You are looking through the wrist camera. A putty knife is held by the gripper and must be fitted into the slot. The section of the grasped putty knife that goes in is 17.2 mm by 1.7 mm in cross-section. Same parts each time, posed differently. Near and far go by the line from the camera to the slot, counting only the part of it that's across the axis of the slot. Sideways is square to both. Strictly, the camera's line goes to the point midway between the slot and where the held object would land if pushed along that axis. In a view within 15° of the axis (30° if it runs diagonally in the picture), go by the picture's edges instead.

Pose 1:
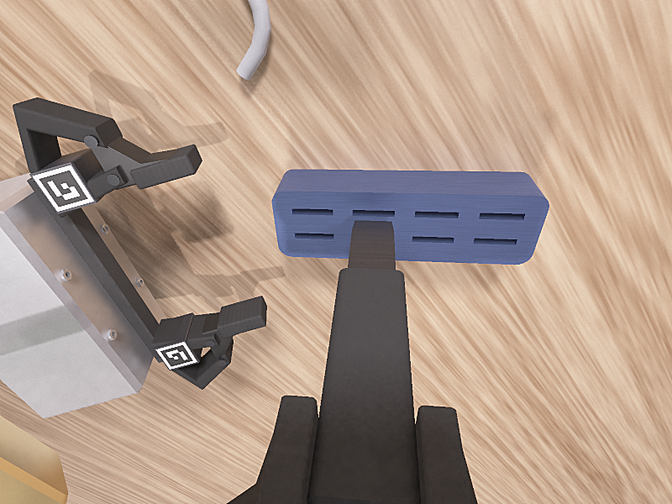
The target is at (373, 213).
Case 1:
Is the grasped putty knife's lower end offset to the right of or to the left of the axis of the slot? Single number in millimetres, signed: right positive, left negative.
0.0

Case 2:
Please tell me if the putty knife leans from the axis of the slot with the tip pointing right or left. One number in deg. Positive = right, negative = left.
0.0

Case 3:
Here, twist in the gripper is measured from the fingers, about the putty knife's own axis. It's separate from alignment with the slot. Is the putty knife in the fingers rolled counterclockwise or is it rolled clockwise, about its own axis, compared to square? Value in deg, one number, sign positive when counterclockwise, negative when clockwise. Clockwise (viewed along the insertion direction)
0.0
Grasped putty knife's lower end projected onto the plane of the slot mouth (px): (373, 213)

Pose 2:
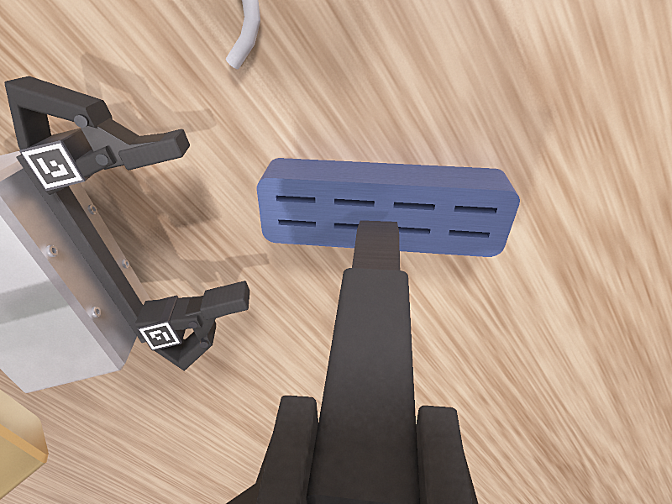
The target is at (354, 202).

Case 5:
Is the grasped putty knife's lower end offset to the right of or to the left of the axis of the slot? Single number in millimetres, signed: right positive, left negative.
11.3

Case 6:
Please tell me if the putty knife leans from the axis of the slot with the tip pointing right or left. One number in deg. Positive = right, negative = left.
1.3

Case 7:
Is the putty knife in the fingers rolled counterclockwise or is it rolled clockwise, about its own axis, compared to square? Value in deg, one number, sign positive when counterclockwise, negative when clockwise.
0.0
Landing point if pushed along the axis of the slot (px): (378, 204)

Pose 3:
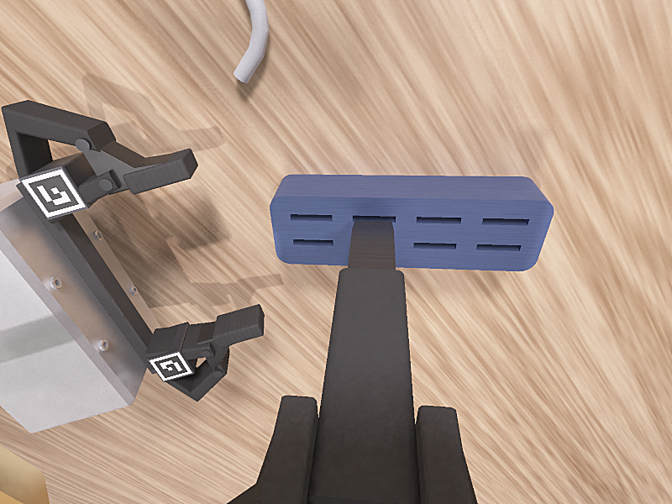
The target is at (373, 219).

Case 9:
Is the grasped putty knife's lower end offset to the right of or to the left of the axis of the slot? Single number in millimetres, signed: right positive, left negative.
-0.3

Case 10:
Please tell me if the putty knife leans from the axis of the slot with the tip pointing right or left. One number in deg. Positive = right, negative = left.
0.5

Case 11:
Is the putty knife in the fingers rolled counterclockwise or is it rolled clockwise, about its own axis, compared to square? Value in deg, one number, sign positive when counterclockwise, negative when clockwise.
0.0
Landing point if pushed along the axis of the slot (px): (373, 219)

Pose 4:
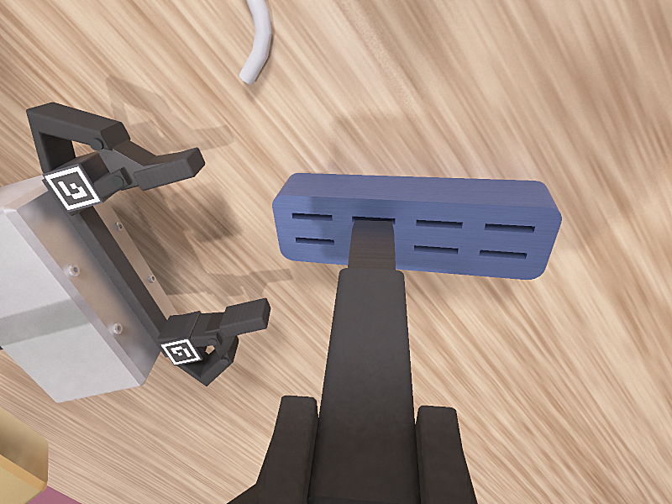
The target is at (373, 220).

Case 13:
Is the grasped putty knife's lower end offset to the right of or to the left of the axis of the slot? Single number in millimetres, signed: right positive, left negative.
0.1

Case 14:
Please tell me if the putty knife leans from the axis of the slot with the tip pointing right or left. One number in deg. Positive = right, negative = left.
-6.0

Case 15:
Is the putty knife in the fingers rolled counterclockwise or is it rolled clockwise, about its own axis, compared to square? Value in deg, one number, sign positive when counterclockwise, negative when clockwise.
0.0
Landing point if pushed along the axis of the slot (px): (373, 220)

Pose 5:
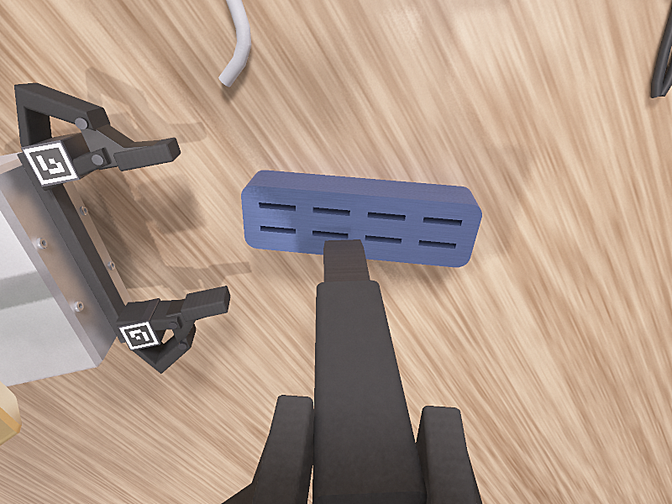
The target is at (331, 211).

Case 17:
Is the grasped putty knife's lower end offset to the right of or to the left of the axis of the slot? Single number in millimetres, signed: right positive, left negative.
7.9

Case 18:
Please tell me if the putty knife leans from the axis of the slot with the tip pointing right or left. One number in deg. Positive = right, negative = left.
-7.0

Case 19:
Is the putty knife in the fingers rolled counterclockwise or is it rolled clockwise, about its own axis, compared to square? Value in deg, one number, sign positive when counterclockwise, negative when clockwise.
0.1
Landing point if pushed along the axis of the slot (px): (346, 216)

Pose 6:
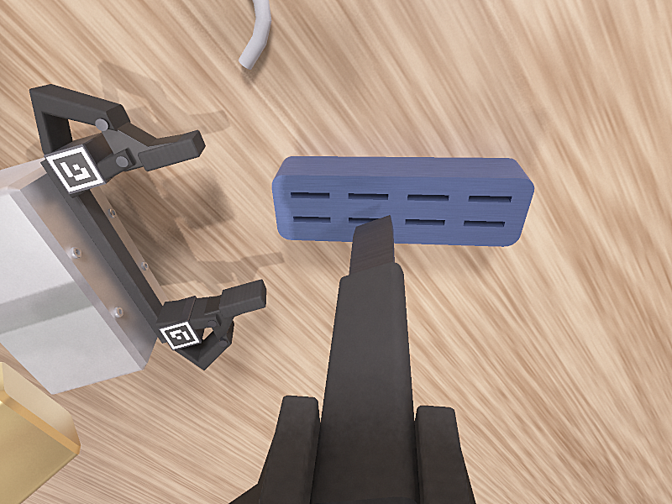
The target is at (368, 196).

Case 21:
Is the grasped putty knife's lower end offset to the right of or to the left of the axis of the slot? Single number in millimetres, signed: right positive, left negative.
2.7

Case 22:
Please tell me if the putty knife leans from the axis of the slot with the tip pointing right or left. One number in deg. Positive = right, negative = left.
0.0

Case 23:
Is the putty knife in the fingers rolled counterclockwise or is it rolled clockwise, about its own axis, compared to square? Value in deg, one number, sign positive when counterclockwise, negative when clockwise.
23.9
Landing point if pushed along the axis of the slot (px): (373, 200)

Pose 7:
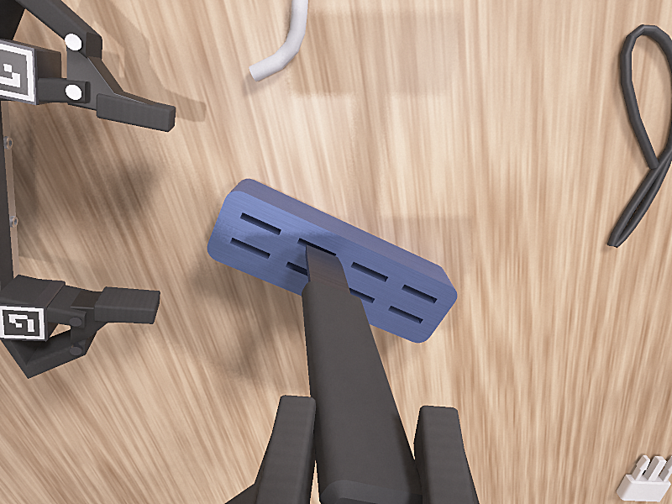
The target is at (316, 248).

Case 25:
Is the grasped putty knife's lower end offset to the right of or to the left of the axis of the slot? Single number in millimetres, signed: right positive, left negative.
2.6

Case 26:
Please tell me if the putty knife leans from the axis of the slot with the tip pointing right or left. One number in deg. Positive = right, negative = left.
-7.0

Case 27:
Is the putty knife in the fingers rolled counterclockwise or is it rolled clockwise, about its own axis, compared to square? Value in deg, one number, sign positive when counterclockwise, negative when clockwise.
-27.9
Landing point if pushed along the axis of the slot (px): (322, 249)

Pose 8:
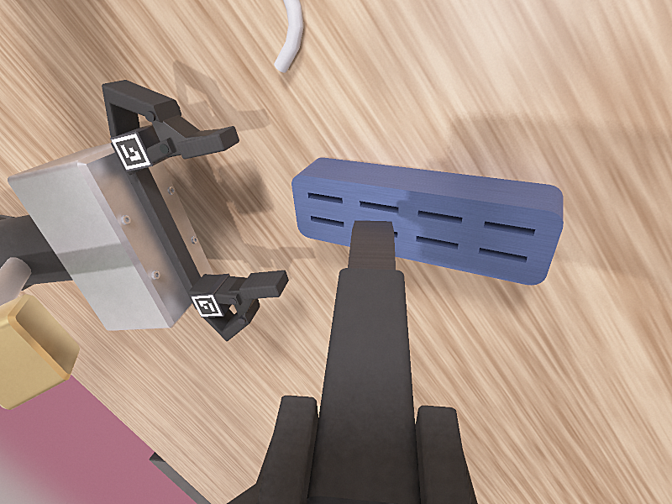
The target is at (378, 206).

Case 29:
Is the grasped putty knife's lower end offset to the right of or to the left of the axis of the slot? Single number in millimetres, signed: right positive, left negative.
1.9

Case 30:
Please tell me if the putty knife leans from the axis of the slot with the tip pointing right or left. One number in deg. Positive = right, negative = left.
-17.1

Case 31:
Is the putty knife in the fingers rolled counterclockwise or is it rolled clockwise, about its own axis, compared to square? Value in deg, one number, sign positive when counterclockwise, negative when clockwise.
0.0
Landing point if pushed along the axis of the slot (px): (382, 208)
